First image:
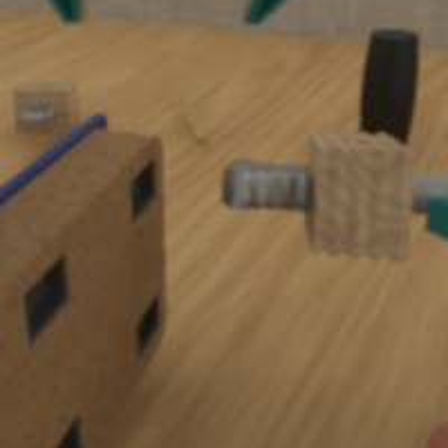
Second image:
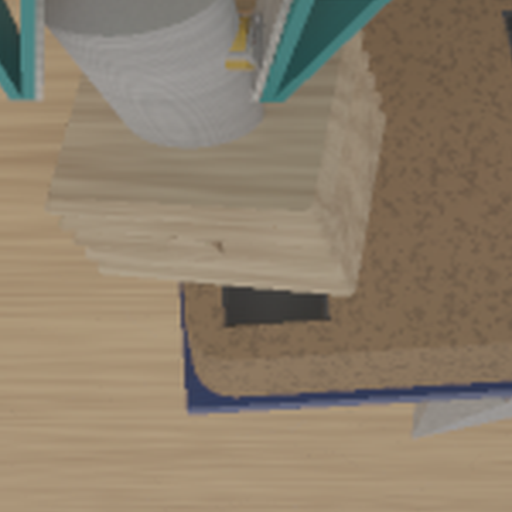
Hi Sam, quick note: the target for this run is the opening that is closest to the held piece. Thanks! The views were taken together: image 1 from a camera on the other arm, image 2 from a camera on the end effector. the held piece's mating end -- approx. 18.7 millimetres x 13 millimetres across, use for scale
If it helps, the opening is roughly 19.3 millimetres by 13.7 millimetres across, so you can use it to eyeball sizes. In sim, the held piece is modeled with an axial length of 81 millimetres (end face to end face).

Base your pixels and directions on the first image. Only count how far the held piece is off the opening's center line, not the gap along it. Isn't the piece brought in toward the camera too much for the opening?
Yes
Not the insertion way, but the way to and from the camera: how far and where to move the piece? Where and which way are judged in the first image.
3.0 mm farther from the camera
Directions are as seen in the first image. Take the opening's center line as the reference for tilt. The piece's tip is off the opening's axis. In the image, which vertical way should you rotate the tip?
Up
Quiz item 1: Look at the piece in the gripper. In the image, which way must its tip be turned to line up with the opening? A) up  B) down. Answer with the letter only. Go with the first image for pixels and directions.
A
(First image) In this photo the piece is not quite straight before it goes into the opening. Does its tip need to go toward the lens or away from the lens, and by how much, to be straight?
Away from the lens, 11°
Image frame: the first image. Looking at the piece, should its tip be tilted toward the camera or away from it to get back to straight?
away
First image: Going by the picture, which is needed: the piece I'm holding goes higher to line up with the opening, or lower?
lower
